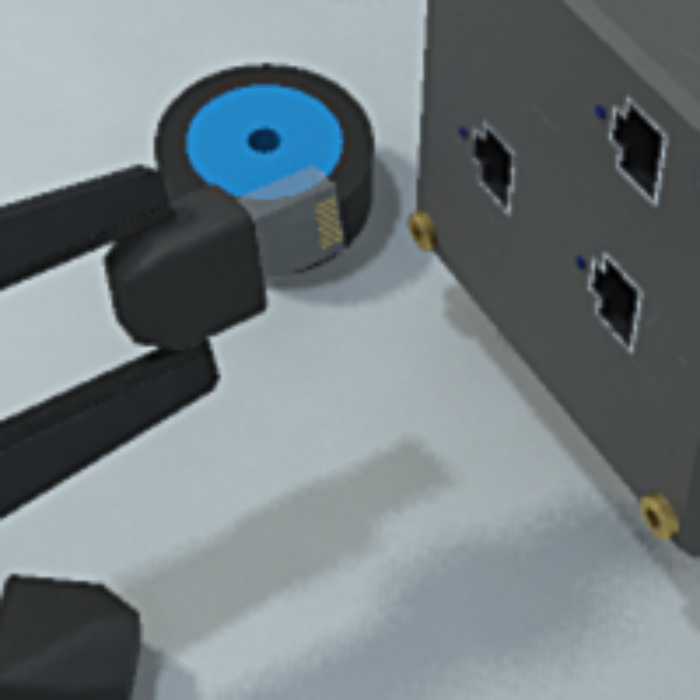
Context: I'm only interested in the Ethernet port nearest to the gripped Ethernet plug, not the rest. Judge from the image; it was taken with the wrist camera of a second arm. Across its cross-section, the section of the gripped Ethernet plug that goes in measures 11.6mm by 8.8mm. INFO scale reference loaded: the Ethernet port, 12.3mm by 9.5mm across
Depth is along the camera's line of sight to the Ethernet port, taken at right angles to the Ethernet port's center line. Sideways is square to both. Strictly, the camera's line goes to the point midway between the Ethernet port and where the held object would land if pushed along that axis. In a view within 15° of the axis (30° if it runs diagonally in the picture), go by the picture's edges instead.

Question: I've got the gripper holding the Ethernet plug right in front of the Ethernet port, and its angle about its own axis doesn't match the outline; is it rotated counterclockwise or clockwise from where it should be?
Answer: It's rotated 16° counterclockwise from where it should be.
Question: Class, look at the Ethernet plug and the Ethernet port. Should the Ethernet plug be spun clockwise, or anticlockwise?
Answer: clockwise
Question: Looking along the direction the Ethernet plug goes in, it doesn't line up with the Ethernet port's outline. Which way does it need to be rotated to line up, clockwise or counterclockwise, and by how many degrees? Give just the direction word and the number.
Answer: clockwise 16
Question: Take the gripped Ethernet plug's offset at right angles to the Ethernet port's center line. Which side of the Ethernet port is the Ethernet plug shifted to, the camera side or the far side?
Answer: The far side, 4 mm.
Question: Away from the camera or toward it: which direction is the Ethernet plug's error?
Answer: Away from the camera.
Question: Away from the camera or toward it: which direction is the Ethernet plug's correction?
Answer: Toward the camera.
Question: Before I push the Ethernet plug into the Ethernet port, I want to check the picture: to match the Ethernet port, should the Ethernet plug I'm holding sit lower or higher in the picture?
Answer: lower
